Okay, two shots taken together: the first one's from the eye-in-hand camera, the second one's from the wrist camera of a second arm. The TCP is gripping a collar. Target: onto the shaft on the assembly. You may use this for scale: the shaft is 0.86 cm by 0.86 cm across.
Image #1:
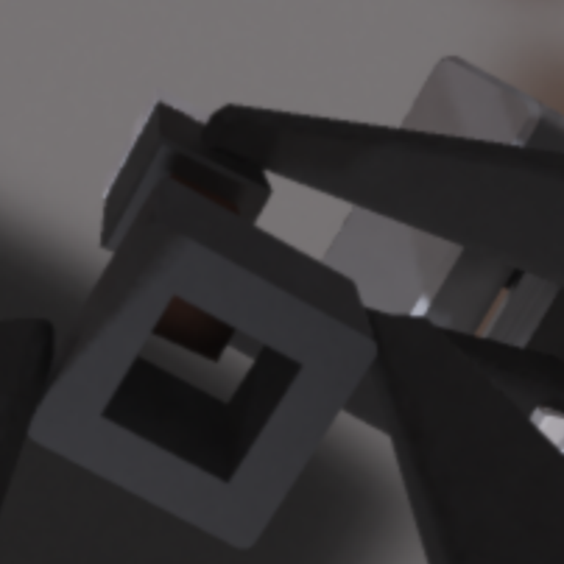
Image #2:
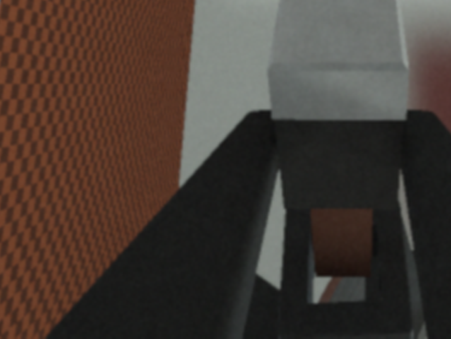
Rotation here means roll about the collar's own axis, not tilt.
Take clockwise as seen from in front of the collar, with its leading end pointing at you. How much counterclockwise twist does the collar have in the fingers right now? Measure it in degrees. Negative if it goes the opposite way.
31
